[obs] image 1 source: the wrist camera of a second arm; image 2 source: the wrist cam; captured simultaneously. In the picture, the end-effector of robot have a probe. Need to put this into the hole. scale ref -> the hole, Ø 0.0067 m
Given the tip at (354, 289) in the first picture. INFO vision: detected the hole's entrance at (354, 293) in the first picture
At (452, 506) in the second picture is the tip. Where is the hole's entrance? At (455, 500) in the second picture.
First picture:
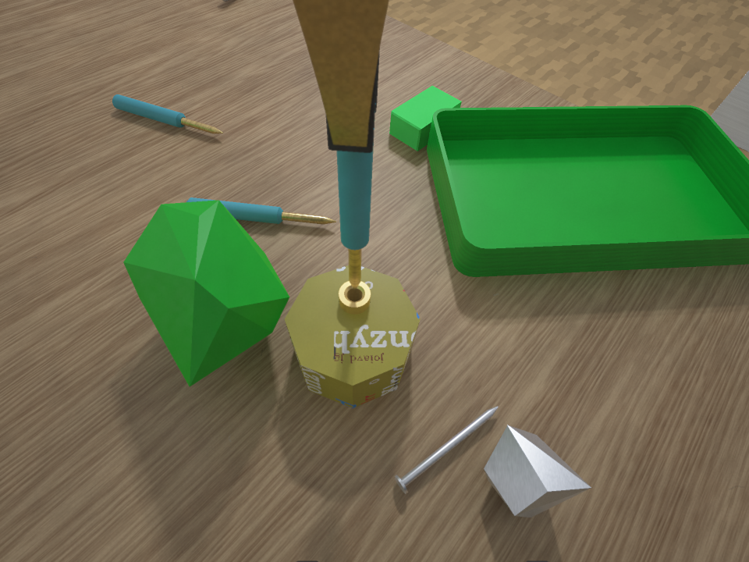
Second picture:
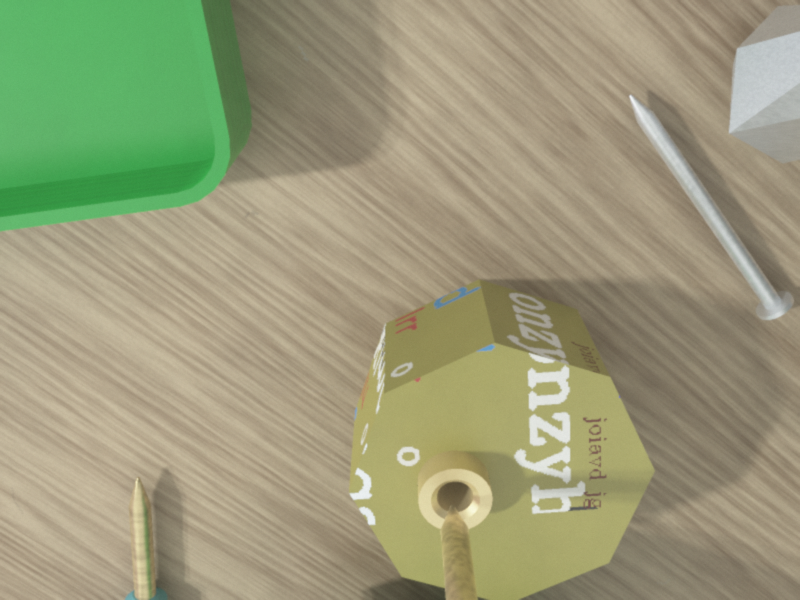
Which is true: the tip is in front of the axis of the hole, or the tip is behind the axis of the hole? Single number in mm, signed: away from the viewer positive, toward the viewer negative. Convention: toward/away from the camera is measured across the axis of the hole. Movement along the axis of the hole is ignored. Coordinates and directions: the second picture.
-0.1

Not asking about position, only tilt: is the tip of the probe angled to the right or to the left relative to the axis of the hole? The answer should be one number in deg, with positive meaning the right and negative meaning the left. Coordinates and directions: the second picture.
0
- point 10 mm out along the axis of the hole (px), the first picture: (354, 280)
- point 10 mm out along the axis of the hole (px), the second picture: (459, 534)
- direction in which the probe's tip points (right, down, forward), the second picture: [0.00, -0.37, 0.93]
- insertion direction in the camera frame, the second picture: [0.00, -0.37, 0.93]
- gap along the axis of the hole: 2.0 mm
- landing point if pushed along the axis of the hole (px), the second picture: (451, 500)
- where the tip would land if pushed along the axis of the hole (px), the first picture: (354, 291)
